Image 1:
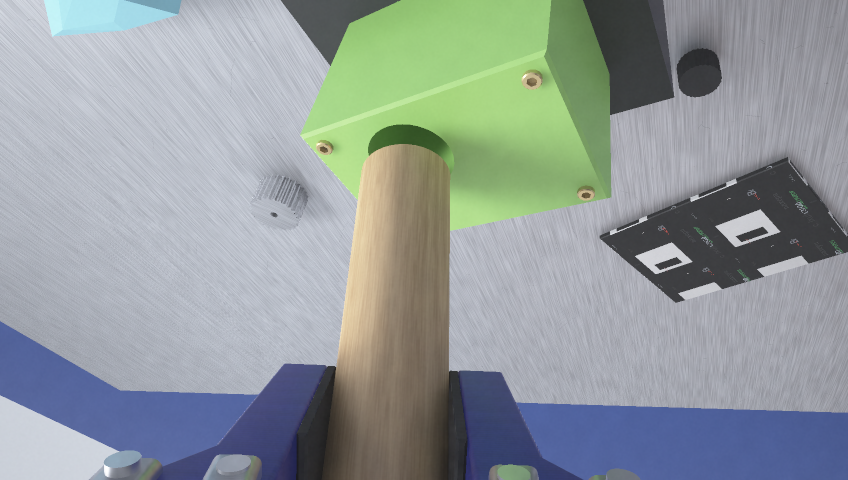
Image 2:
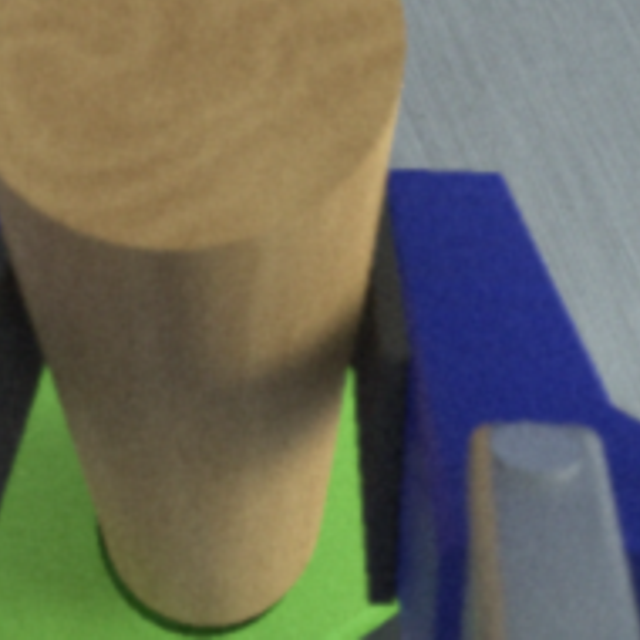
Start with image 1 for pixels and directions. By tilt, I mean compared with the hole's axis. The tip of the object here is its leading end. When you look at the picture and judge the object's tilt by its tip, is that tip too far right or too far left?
The tip is too far left.
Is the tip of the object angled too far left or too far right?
Too far left
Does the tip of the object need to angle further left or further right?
Further right
